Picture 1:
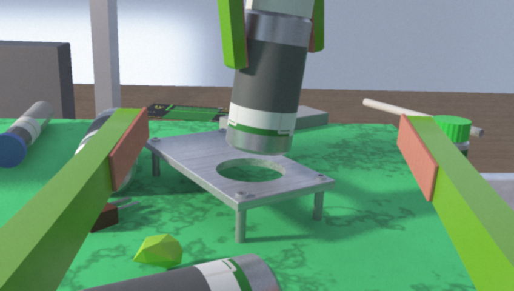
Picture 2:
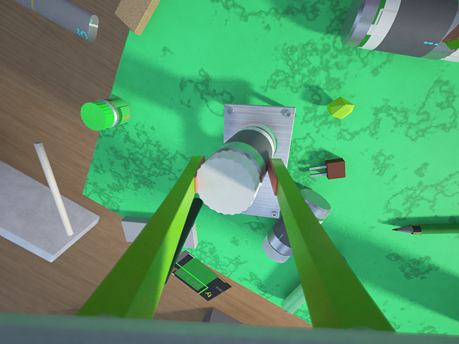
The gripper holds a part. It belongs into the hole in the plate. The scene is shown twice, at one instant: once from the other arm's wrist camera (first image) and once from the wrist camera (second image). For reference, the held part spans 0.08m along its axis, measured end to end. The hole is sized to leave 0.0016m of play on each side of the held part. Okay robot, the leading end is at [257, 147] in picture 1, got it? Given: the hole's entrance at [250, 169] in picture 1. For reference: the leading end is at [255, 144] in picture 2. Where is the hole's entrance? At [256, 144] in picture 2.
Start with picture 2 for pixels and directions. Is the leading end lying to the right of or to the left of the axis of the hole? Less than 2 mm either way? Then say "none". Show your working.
Leading end at [255, 144], hole at [256, 144]
Gap along the axis ≈ 13.7 mm
Pushed straight in, it lands at [256, 139]
Its miss has a component of 1.2 px to the left
Scale that way ≈ 1.12 px/mm
Offset = 1.2 / 1.12 = 1.1 mm
=> none
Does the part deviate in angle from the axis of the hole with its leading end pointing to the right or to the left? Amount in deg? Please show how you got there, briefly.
Leading end at [255, 144]
50 mm back along its center line: [239, 166]
If it were straight, that would be at [249, 167]
The difference has a component of 10.4 px to the left
At about 1.59 px/mm, that's 10.4 / 1.59 = 6.5 mm
Its back end leans asin(6.5 / 50) = 7° that way, so its leading end points to the right
=> 7 degrees right
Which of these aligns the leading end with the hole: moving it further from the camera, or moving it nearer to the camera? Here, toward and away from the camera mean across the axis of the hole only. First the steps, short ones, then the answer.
Picture 2: leading end at [255, 144], hole at [256, 144]
Picture 1: leading end at [257, 147], hole at [250, 169]
Let g be the gap along the axis, d the offset away from picture 2's camera, and s the offset to the right in picture 2
s ≈ -1.1 mm
In picture 2 it looks -0.6 mm out along the axis: 0.3 g + 0.95 d + 0.01 s = -0.6
In picture 1 it looks 11.6 mm out along the axis: 0.94 g + 0.3 d - 0.16 s = 11.6
Solving: g = 13.7 mm, d = -5.0 mm
=> further
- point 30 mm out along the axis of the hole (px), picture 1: [252, 115]
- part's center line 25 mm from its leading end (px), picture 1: [264, 100]
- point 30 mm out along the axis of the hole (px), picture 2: [253, 156]
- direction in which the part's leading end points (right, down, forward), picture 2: [0.30, -0.39, 0.87]
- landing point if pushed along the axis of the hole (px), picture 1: [256, 172]
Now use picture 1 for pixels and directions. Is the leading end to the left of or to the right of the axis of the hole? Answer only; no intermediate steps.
right
